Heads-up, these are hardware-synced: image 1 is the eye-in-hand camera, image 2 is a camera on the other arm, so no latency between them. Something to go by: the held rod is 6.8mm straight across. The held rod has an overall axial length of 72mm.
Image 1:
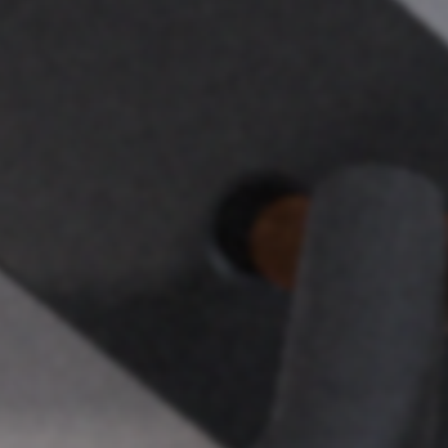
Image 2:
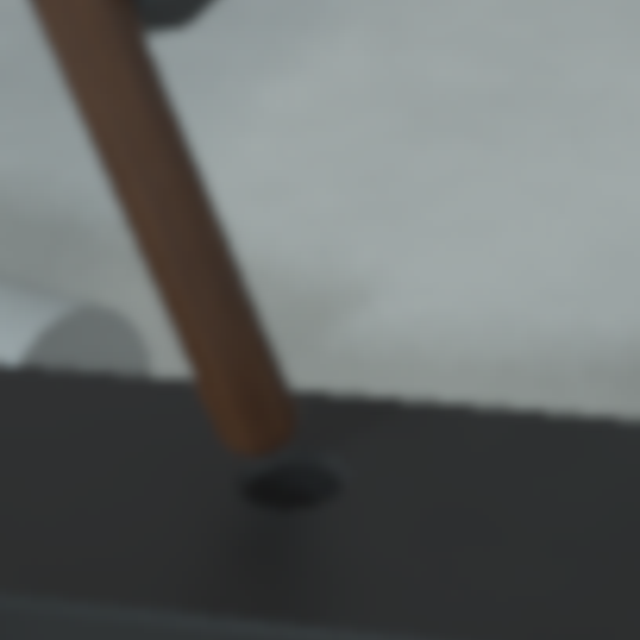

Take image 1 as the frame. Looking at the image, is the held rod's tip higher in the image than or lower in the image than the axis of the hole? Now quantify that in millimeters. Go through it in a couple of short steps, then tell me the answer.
Tip at [284, 241], hole at [264, 230]
Gap along the axis ≈ 3.2 mm
Pushed straight in, it lands at [283, 238]
Its miss has a component of 8.0 px down in the image
Scale that way ≈ 12.93 px/mm
Offset = 8.0 / 12.93 = 0.6 mm
=> Lower, 0.6 mm
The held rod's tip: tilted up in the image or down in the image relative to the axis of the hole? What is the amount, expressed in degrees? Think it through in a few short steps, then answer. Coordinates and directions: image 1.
Tip at [284, 241]
10 mm back along its center line: [328, 249]
If it were straight, that would be at [289, 250]
The difference has a component of 0.1 px down in the image
At about 14.18 px/mm, that's 0.1 / 14.18 = 0.0 mm
Its tail end leans asin(0.0 / 10) = 0° that way
=> 0°
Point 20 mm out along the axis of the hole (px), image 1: [270, 247]
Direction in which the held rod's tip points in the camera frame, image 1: [-0.42, -0.08, 0.91]
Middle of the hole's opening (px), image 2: [292, 479]
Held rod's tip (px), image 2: [269, 446]
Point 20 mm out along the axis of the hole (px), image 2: [274, 258]
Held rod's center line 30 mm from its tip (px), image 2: [138, 137]
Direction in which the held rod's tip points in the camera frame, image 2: [0.26, 0.77, 0.59]
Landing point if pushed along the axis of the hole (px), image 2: [272, 480]
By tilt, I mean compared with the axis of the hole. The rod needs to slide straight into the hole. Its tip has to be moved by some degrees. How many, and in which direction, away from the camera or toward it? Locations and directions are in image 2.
6 degrees, toward the camera.
